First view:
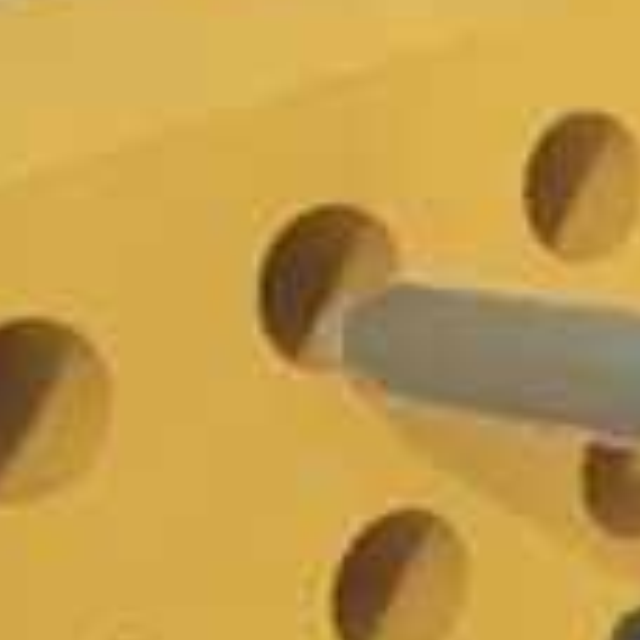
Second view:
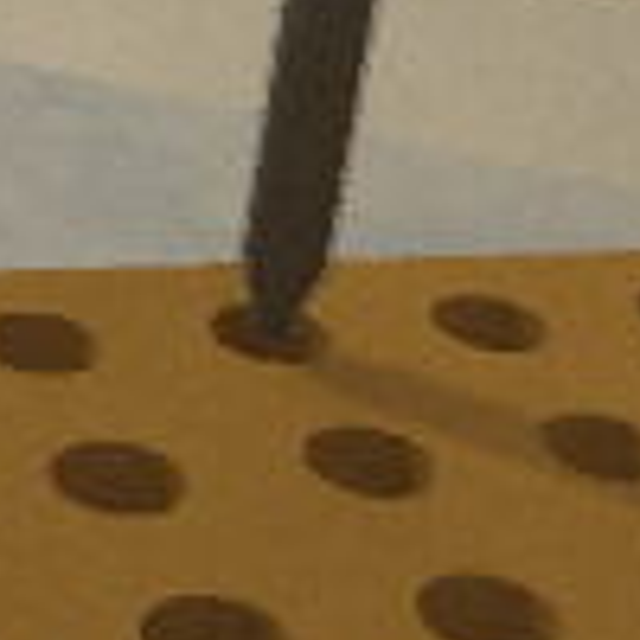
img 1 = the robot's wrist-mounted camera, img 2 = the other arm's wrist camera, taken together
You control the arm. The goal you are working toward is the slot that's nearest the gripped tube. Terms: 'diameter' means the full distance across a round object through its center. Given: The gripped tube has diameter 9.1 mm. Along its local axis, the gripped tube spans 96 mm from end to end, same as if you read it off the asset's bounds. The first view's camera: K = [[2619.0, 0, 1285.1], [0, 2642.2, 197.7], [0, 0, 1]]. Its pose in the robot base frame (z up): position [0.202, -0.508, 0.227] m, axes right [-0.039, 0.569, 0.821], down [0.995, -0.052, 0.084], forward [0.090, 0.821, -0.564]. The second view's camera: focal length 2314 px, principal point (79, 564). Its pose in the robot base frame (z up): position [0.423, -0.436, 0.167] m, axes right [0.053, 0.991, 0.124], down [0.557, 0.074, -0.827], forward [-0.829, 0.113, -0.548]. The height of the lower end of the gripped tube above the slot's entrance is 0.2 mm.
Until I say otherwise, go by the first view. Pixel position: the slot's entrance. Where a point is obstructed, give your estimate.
(332, 288)

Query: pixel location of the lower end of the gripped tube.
(327, 327)

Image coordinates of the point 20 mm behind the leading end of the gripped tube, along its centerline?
(507, 355)

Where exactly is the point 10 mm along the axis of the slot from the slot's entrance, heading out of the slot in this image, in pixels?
(421, 303)

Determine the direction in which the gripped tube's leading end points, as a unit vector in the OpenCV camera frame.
[-0.81, -0.07, 0.58]

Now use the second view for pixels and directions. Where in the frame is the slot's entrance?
(271, 332)

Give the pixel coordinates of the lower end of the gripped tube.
(270, 344)

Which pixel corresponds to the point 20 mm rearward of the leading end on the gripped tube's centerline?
(304, 146)

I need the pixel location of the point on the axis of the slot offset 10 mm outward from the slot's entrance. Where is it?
(289, 238)

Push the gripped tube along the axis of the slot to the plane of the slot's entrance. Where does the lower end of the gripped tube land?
(269, 346)

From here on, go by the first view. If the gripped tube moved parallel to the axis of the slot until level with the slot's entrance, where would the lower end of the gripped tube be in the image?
(325, 326)

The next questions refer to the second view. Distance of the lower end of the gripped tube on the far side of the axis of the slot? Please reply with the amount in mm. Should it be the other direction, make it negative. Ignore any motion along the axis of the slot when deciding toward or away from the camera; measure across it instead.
-3

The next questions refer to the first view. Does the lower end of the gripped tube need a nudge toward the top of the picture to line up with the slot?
yes

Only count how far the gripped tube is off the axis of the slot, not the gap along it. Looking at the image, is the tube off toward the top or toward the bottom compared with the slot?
It's off toward the bottom of the image.
